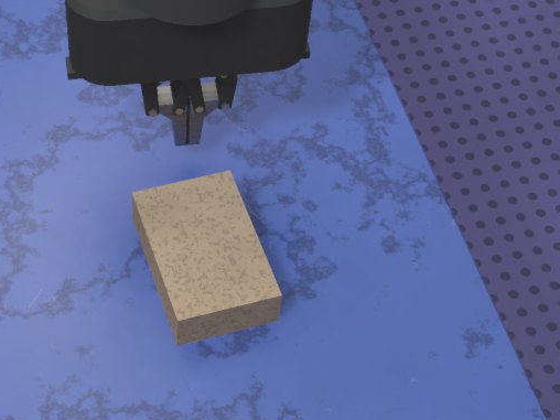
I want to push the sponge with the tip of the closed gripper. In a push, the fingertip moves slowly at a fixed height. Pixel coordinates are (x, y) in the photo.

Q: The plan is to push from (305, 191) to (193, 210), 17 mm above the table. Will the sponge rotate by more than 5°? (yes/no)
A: yes
